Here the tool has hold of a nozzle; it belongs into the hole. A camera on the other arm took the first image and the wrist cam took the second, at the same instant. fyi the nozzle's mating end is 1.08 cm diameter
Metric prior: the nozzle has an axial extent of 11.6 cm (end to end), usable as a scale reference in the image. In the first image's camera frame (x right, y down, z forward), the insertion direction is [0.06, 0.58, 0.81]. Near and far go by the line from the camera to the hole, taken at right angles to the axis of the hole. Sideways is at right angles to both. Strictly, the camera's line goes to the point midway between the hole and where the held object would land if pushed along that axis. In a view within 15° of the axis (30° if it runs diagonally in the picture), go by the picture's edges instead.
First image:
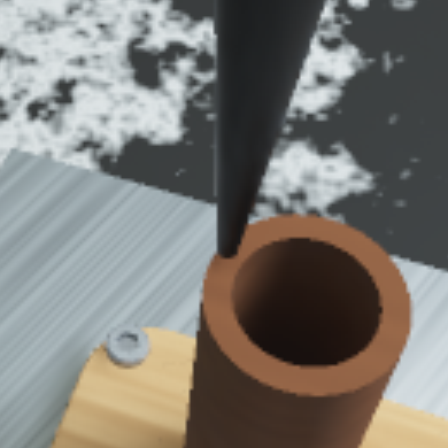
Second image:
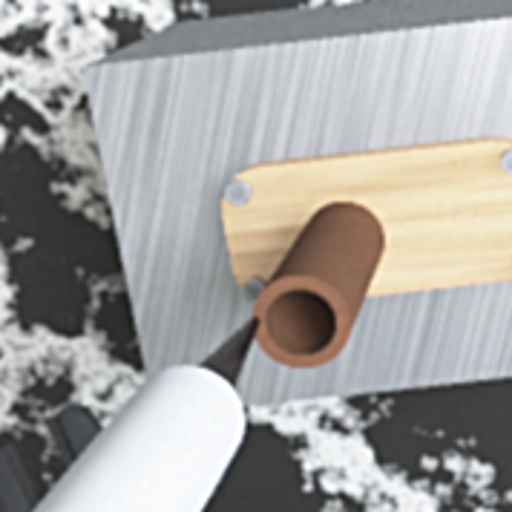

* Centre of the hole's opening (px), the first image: [306, 300]
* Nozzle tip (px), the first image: [227, 249]
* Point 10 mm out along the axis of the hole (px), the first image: [320, 248]
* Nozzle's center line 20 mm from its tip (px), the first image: [248, 124]
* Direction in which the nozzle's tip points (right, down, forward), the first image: [0.05, 0.61, 0.79]
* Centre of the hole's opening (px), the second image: [301, 322]
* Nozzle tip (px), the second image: [255, 321]
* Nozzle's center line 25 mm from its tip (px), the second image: [224, 366]
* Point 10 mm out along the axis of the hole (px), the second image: [291, 341]
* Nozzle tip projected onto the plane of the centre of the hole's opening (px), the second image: [257, 318]
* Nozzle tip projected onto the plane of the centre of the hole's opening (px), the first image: [226, 258]
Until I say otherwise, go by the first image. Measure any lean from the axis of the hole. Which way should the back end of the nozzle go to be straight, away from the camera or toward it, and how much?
Toward the camera, 2 degrees.
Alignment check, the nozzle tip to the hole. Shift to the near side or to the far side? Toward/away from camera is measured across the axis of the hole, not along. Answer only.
Near side
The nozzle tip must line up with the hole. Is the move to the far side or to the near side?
Near side
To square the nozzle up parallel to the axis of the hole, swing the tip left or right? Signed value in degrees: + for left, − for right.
0
